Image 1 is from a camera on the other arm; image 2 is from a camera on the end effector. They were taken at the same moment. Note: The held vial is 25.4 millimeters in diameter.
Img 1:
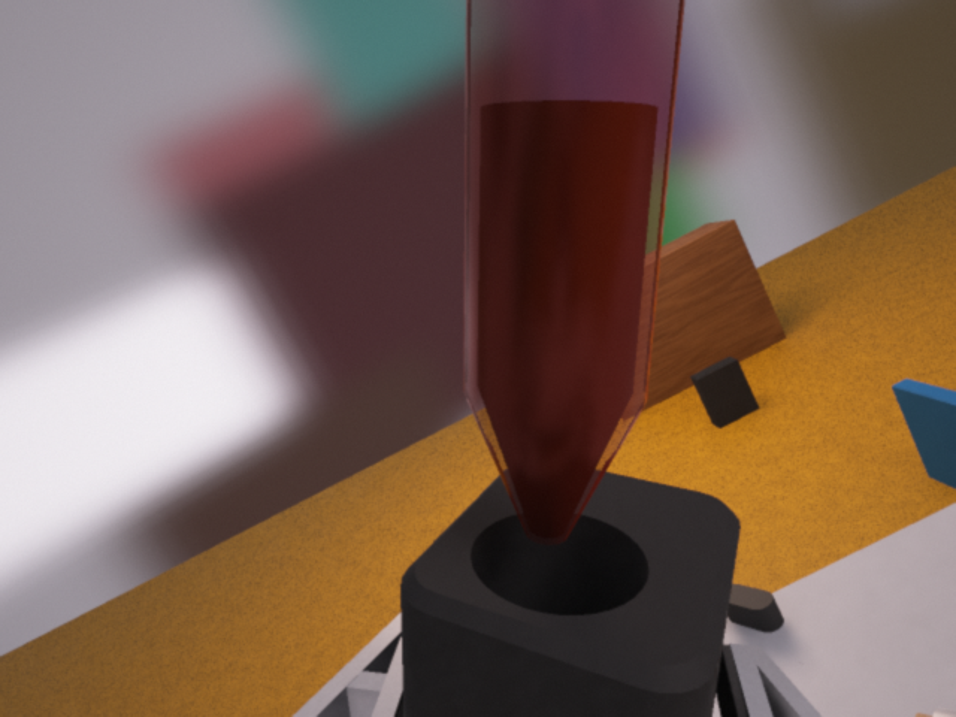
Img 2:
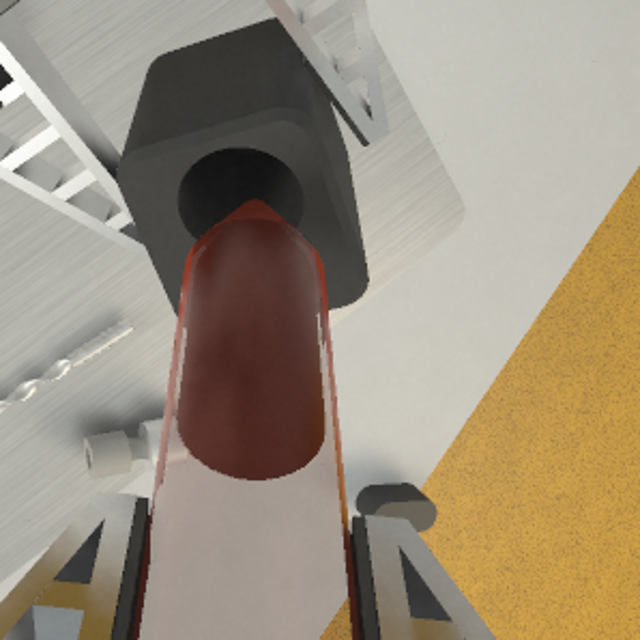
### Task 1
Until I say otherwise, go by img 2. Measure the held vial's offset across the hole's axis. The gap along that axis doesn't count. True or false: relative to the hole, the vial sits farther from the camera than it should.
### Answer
True
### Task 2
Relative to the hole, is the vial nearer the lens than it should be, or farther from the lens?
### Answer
Farther
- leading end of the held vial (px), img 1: (546, 533)
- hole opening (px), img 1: (558, 556)
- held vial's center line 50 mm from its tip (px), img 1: (563, 191)
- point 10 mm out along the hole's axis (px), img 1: (561, 495)
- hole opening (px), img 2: (240, 203)
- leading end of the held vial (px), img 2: (255, 213)
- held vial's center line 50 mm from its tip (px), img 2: (251, 379)
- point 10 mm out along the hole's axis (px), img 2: (238, 229)
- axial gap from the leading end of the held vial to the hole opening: 2.1 mm
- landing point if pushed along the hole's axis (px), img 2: (255, 207)
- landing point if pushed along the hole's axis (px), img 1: (546, 545)
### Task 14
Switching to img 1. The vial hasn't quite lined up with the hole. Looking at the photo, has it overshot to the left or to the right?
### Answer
It has overshot to the left.
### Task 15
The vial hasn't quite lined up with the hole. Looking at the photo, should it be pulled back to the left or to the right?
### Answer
It should be pulled back to the right.
